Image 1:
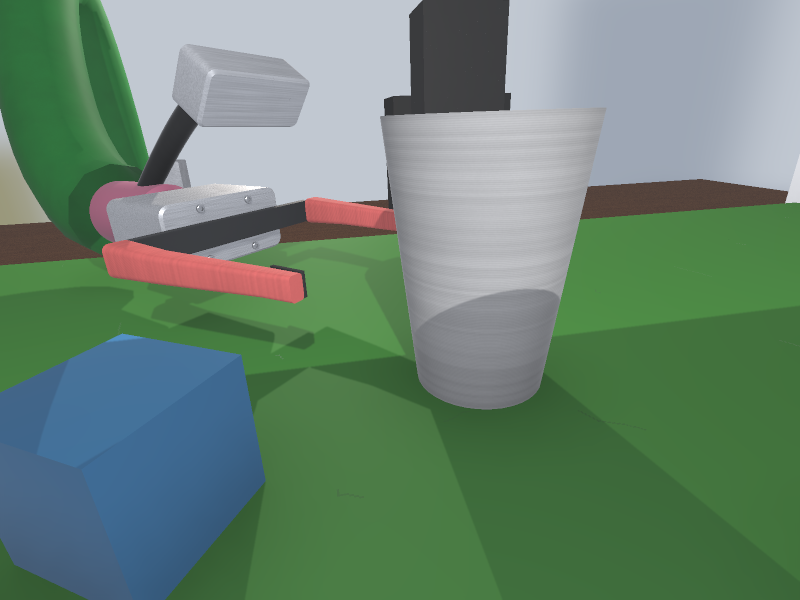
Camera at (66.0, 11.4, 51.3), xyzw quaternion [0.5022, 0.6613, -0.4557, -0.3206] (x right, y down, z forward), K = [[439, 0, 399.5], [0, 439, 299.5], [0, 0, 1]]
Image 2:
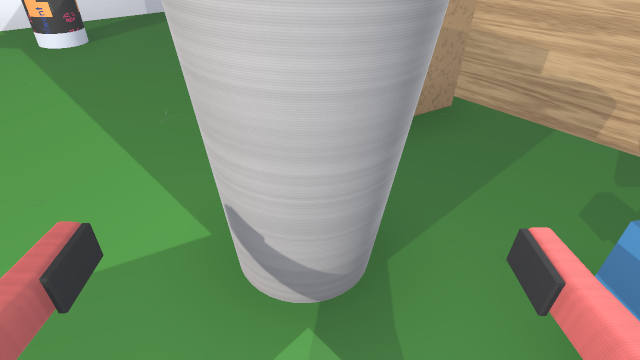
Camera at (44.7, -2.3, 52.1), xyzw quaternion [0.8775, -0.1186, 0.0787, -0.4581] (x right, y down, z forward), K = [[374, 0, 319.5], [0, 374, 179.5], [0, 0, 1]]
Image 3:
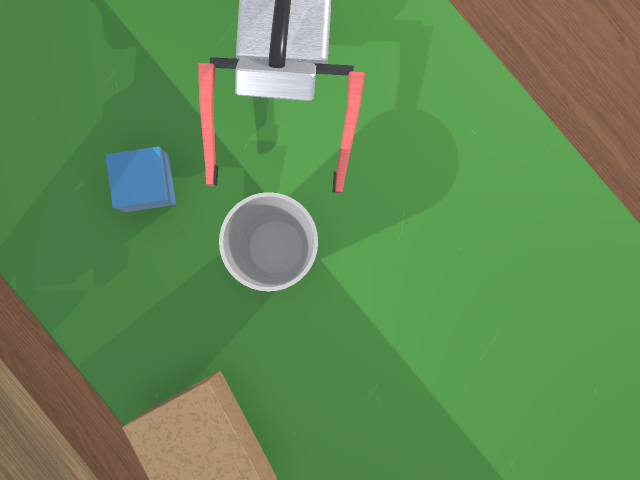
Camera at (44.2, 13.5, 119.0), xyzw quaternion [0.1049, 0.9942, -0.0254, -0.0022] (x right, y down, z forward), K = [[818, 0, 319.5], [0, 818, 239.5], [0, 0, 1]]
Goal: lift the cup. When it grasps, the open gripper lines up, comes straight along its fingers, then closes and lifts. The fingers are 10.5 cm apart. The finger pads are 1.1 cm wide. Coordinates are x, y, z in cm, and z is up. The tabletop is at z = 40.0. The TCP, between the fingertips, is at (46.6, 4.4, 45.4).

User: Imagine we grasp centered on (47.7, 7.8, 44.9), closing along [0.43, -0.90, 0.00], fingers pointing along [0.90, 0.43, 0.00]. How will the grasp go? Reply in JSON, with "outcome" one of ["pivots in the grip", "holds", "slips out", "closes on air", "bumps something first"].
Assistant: {"outcome": "holds"}
